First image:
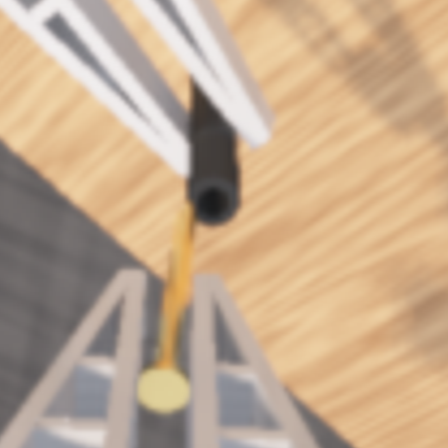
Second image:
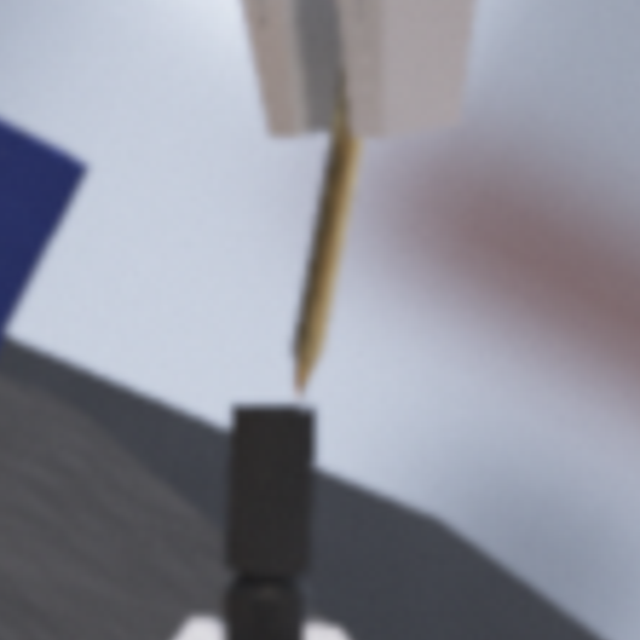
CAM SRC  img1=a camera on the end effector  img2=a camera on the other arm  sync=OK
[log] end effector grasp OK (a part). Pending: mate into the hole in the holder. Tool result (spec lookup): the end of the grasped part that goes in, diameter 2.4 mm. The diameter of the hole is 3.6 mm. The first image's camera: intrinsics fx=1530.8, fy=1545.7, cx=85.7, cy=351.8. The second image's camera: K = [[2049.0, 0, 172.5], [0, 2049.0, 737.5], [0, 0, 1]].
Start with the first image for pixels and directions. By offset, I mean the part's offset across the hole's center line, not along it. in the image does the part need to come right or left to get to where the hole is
right

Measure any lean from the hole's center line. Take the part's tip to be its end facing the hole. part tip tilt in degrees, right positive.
3.7

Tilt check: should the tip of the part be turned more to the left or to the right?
left

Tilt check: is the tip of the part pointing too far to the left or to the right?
right

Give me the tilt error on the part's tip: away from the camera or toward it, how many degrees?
Toward the camera, 7.8°
